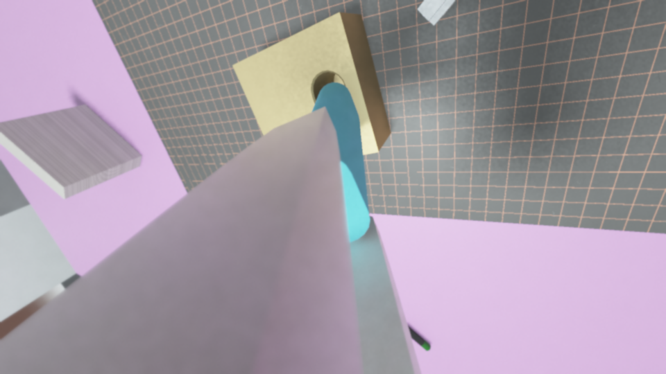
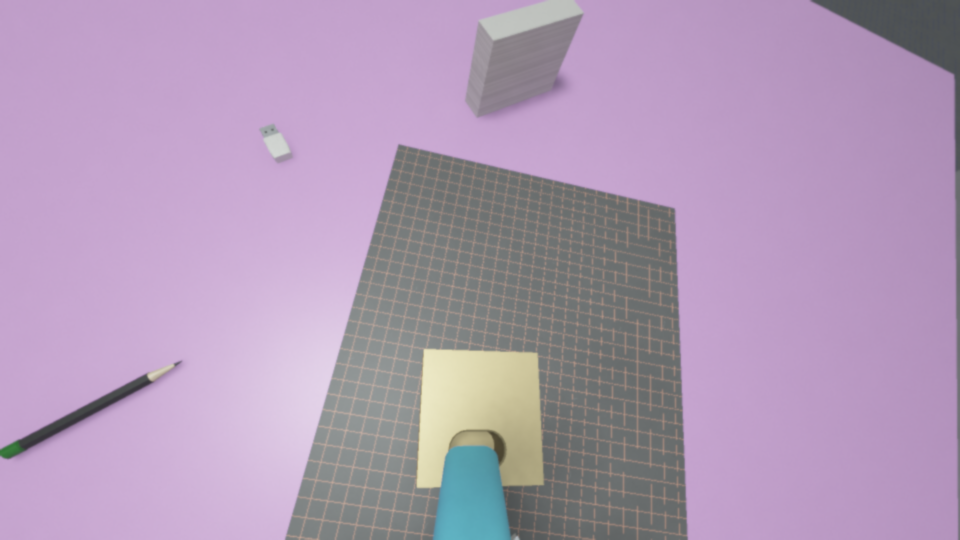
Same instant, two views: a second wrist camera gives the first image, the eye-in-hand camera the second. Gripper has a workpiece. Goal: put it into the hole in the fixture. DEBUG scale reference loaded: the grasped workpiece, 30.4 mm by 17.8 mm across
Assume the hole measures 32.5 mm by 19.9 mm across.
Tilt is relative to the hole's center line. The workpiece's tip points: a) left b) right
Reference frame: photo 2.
b

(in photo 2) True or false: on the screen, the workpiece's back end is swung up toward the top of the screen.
False

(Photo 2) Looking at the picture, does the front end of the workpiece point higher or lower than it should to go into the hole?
higher

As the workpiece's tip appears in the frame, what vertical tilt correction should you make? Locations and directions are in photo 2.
Tip tilted down

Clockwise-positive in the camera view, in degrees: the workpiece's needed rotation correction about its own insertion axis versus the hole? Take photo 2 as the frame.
2.5°

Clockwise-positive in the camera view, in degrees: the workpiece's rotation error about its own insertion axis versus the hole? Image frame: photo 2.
-2.5°

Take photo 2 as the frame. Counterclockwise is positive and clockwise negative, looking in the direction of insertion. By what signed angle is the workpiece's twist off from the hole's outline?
+2.5°

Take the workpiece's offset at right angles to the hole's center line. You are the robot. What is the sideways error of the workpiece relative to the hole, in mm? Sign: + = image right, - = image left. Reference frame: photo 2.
-4.7 mm

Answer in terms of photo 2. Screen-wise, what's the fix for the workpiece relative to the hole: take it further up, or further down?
Take it further up on the screen.

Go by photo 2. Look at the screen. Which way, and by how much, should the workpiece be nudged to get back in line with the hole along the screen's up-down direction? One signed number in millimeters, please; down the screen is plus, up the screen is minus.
-5.5 mm

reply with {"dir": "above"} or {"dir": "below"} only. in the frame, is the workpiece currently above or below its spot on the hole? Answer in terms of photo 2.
{"dir": "below"}
